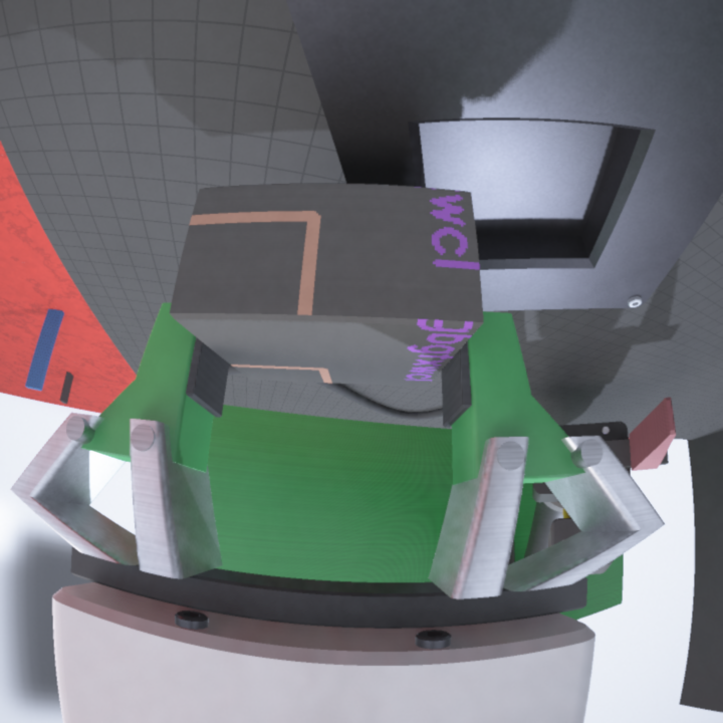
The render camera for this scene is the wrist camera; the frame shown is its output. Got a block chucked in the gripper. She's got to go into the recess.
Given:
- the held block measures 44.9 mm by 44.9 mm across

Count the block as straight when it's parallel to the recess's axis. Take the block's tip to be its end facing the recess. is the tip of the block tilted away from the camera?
no

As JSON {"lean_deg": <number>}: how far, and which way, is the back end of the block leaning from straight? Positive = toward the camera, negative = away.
{"lean_deg": -7}

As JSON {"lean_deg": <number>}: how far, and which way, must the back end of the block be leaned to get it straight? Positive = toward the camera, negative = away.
{"lean_deg": 7}

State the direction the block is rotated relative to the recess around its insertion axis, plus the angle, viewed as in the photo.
clockwise, 12°

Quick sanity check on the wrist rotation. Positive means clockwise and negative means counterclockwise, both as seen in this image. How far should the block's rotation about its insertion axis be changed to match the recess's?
-12°

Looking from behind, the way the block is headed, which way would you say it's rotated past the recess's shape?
Clockwise.

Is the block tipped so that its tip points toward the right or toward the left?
Its tip points toward the right.

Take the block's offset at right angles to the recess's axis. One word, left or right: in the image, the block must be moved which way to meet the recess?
right

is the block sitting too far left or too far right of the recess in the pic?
too far left
